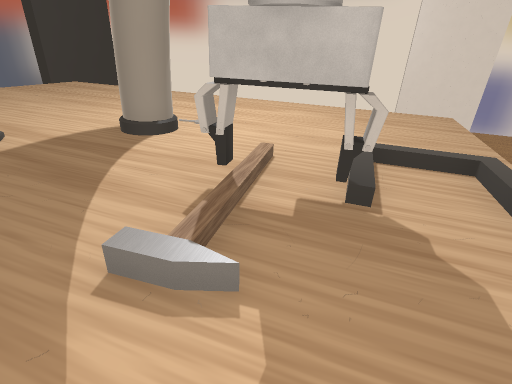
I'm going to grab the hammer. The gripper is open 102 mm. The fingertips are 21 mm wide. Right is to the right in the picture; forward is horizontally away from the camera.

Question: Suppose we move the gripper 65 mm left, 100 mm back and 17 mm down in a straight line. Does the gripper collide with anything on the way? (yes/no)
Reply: no
